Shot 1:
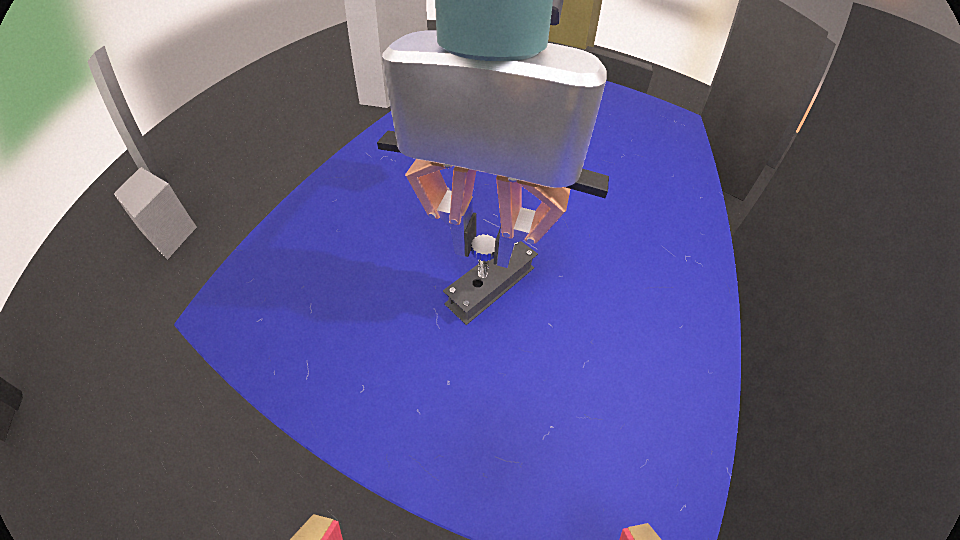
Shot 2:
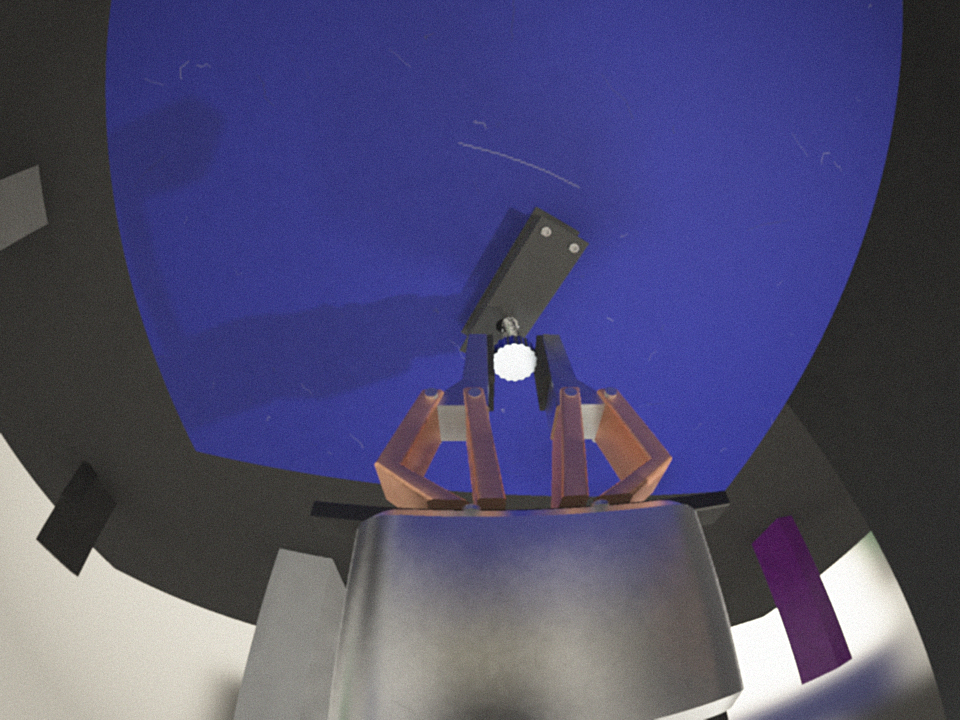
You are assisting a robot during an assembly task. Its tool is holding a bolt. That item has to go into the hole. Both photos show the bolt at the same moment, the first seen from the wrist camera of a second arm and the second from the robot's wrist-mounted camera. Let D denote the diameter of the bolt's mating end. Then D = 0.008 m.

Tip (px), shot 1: [482, 274]
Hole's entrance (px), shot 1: [477, 283]
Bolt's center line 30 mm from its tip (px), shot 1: [484, 248]
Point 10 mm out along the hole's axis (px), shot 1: [478, 275]
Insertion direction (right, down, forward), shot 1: [-0.03, 0.60, 0.80]
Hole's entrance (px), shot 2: [504, 325]
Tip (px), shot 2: [509, 323]
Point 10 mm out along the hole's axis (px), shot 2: [505, 335]
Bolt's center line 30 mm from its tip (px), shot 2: [513, 356]
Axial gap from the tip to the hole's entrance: 6.5 mm
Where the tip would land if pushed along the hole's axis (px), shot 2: [509, 317]
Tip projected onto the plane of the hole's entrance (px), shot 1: [482, 279]
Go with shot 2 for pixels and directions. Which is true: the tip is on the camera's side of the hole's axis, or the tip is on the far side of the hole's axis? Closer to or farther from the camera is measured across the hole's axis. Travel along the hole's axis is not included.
Camera's side
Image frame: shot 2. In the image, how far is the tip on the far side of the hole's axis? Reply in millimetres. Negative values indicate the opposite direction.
-4.7
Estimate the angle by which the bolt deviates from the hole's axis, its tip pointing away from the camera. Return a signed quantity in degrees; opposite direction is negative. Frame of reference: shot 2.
+1
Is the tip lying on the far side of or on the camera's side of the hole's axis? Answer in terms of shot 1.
Far side
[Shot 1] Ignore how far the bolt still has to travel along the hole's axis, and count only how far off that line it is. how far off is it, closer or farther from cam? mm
farther, 4.2 mm
